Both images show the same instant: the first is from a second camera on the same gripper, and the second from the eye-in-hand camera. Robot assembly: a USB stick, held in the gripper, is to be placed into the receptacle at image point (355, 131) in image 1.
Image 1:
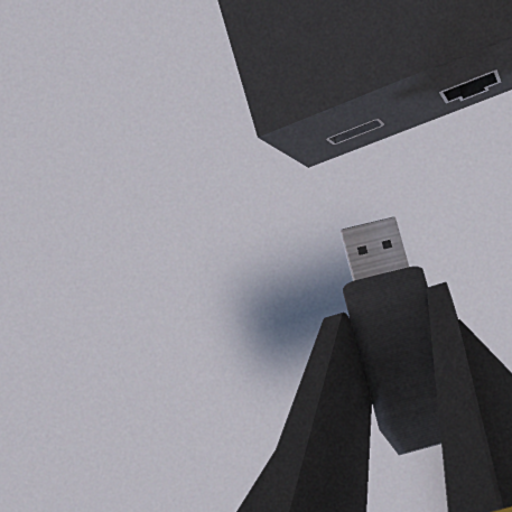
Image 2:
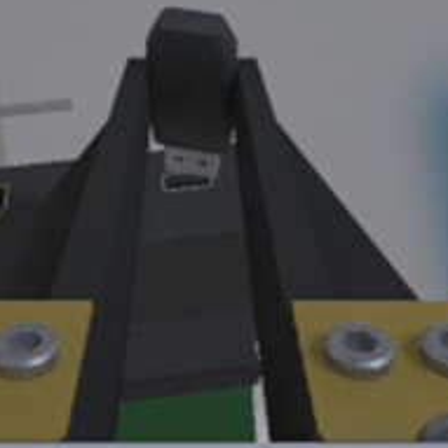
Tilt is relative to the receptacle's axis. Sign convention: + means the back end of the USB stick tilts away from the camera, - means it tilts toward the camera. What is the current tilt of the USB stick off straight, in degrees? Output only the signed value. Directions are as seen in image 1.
-7
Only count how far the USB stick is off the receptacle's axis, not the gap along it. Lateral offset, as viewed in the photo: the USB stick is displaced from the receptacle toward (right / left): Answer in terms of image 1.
Left
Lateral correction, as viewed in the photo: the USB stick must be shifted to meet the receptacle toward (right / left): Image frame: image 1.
Right
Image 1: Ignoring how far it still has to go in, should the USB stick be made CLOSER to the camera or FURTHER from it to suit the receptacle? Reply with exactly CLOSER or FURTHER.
FURTHER
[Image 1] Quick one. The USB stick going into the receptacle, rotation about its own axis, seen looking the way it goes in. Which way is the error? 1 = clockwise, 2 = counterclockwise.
1
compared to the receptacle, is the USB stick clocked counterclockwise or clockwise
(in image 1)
clockwise
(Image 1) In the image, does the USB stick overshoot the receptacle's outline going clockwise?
Yes.
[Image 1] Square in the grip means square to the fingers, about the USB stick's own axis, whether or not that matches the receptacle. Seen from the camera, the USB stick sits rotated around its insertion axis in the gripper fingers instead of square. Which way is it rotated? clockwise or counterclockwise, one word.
clockwise
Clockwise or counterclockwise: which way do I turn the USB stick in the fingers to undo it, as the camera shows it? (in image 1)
counterclockwise
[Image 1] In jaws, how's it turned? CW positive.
+12°
